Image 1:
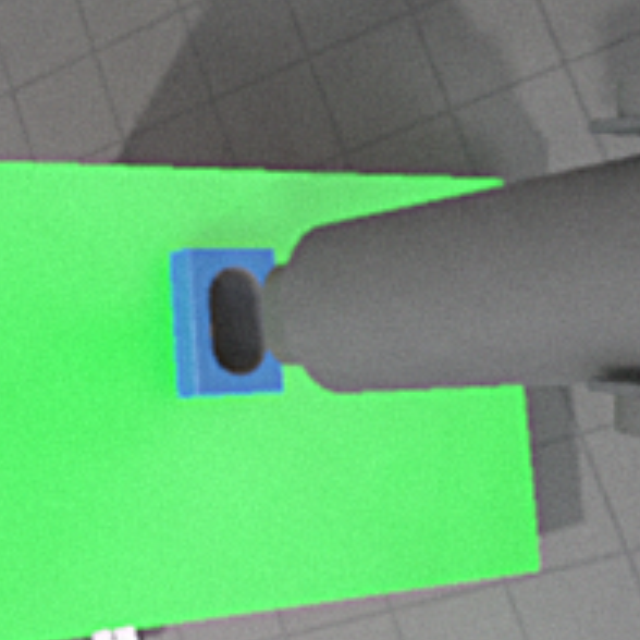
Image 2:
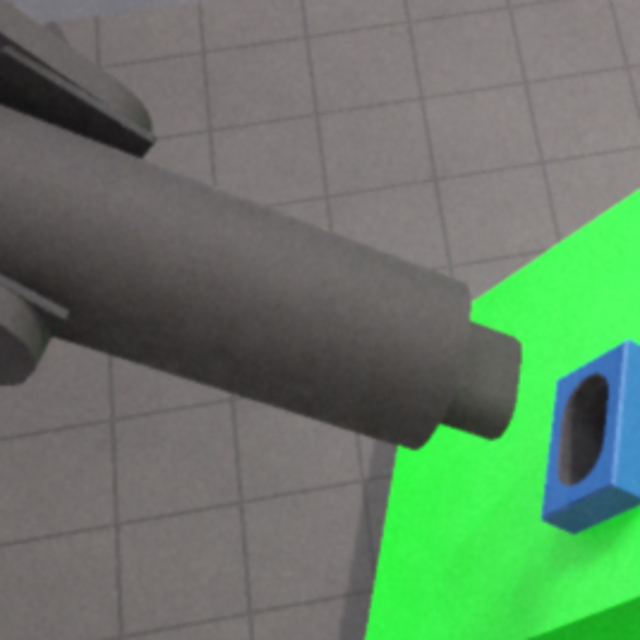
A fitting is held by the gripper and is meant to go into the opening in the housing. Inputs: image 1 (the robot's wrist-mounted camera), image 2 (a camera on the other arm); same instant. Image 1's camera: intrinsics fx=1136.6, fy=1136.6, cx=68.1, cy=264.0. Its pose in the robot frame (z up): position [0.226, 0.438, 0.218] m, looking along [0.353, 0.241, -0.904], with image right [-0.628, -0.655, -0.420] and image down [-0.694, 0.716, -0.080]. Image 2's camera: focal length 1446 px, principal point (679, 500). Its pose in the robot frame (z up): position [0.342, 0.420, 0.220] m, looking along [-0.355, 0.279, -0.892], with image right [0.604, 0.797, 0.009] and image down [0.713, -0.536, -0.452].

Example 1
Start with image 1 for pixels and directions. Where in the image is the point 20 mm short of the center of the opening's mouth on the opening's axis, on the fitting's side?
(319, 308)
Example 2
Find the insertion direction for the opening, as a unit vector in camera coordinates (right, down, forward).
[-0.39, 0.12, 0.91]
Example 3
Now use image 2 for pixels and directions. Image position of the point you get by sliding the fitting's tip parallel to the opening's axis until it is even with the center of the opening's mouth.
(583, 427)
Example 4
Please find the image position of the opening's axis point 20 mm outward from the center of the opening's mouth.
(453, 366)
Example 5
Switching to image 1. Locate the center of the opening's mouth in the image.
(237, 320)
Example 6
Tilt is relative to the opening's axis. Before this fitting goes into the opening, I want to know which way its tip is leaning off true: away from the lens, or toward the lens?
Toward the lens
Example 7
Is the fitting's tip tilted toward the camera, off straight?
Yes.
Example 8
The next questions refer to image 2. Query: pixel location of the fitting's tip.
(506, 389)
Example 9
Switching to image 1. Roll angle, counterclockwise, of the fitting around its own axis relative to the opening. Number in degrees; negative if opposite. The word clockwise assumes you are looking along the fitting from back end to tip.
0
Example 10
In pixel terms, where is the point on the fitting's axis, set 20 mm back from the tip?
(401, 299)
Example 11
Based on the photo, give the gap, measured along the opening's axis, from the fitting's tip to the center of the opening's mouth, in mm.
12.2 mm
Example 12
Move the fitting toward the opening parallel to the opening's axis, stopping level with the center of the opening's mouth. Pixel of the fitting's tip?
(236, 322)
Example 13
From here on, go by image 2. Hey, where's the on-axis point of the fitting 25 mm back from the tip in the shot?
(311, 321)
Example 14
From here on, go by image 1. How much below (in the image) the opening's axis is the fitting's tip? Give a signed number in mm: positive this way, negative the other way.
0.2
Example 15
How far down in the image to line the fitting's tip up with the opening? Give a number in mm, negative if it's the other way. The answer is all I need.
-0.2
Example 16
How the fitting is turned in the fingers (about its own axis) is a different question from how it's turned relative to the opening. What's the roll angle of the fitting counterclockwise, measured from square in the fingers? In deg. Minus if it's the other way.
-1
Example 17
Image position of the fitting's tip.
(284, 315)
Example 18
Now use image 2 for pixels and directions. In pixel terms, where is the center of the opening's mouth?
(582, 428)
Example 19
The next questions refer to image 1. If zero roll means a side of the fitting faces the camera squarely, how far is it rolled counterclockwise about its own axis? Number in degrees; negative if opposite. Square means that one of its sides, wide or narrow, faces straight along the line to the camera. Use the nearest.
-5
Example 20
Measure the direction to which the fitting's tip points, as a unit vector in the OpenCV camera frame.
[-0.55, 0.13, 0.83]
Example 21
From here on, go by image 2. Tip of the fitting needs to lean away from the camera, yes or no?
Yes
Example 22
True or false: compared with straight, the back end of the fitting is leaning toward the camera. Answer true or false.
false
